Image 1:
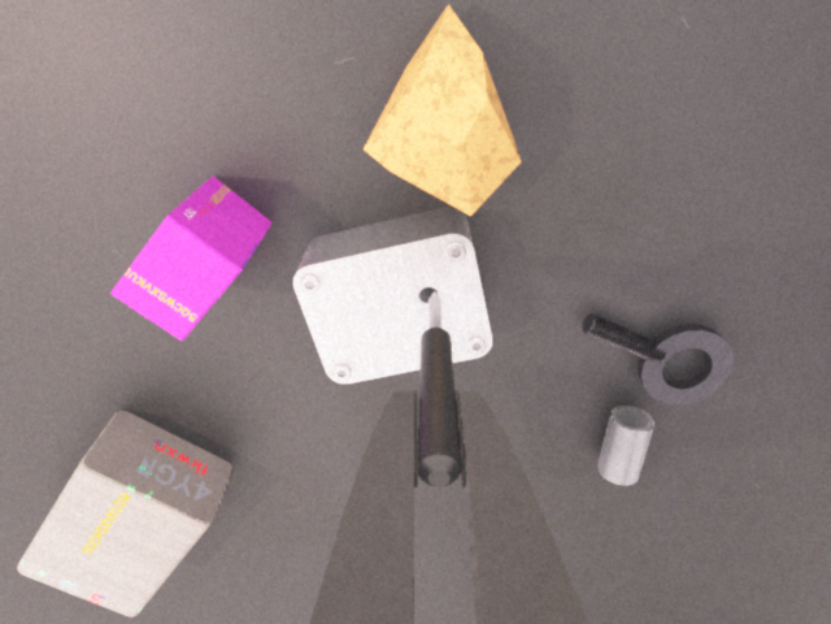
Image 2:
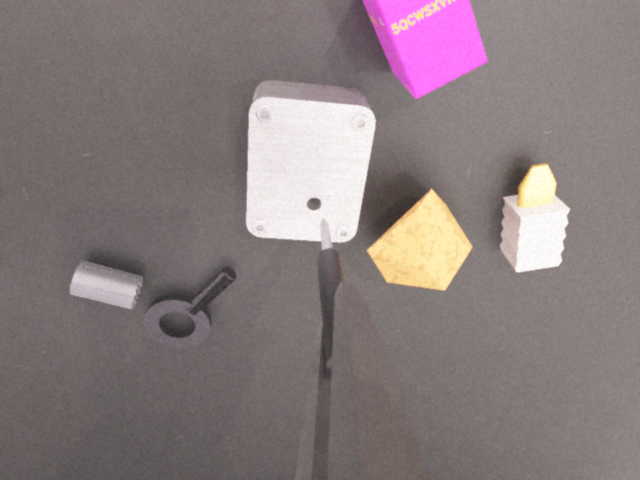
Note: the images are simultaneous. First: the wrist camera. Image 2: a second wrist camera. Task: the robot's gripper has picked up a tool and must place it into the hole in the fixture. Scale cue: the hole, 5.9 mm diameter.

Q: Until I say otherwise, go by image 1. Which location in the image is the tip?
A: (434, 292)
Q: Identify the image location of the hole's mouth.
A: (428, 296)
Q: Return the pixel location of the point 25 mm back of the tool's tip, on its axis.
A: (435, 335)
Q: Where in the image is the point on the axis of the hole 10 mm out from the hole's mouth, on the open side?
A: (429, 311)
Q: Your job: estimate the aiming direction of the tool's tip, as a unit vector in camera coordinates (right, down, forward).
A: [0.02, -0.48, 0.88]
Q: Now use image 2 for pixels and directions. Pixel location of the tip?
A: (323, 218)
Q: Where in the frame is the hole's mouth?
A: (314, 204)
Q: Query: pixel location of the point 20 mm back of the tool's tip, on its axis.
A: (326, 245)
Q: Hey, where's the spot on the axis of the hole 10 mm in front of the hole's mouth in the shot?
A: (315, 217)
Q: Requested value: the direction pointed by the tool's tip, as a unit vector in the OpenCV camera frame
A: [-0.06, -0.52, 0.85]
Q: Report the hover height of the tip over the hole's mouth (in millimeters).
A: 6
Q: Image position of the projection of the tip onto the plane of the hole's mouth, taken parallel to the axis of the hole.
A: (322, 211)
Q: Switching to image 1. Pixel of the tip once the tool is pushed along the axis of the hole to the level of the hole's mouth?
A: (434, 284)
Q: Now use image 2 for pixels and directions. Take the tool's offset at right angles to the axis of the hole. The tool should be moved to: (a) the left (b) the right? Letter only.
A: a
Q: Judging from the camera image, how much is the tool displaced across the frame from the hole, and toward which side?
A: 3 mm toward the right
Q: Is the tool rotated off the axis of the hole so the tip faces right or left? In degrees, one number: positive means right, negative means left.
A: 0
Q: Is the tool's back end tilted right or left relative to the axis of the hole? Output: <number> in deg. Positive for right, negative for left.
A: 0
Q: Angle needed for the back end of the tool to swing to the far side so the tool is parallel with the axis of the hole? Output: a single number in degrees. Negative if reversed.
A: 1
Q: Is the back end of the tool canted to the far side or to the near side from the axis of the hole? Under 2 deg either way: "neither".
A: neither
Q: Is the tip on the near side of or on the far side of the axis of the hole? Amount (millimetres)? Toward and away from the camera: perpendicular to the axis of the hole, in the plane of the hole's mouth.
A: 3 mm to the far side
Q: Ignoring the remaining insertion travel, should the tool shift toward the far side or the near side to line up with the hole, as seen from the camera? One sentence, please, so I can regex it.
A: It should shift toward the near side.
